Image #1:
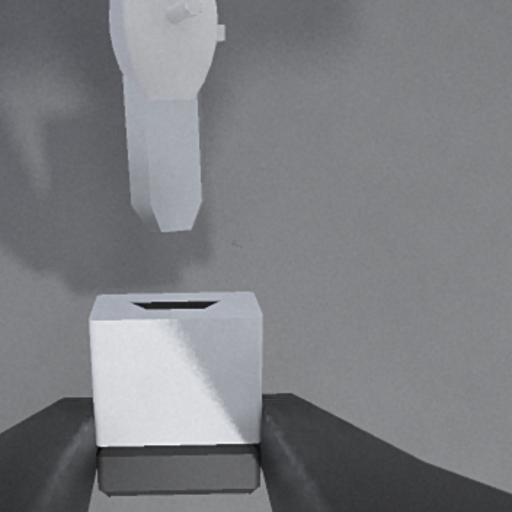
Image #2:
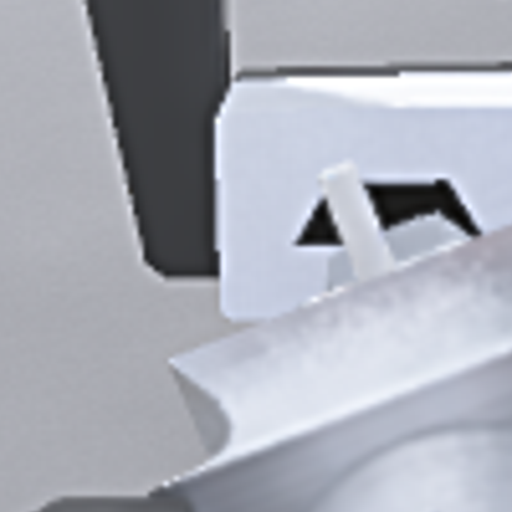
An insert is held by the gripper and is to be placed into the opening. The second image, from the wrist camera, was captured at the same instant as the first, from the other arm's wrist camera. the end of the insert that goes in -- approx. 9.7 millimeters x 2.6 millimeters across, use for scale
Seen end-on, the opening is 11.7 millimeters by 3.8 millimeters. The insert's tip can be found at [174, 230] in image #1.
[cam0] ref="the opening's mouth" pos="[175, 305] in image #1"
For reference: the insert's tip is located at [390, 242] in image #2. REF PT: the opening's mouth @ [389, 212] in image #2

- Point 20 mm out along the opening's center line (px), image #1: [172, 141]
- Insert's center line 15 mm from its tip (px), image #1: [167, 102]
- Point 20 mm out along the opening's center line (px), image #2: [391, 272]
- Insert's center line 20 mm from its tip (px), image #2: [405, 328]
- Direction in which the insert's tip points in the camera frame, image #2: [-0.03, -0.25, 0.97]
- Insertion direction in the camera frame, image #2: [0.00, -0.21, 0.98]
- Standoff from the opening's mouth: 9.4 mm
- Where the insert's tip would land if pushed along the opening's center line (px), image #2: [389, 216]
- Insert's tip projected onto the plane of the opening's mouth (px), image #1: [175, 304]

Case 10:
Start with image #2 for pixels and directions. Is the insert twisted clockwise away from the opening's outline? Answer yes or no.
No

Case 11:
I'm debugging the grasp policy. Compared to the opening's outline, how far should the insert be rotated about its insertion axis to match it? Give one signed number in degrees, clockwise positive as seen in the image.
20.4°

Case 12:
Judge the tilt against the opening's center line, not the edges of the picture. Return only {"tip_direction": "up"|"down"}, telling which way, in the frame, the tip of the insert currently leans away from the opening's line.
{"tip_direction": "up"}

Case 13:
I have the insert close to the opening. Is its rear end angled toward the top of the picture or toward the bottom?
Bottom

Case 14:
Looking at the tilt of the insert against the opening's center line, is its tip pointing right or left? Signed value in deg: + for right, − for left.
-1.9

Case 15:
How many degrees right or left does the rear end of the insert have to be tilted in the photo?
1.9° left.

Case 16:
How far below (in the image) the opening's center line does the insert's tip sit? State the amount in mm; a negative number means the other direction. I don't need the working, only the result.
0.2

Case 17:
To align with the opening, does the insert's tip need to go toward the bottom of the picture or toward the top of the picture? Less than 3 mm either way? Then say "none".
none

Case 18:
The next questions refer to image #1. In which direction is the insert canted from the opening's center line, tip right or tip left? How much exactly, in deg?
1.9 degrees right

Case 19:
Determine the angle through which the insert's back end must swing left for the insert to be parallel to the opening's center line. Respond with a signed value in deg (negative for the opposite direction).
-1.9

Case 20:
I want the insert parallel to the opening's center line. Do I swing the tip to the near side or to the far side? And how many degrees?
2.7 degrees to the far side
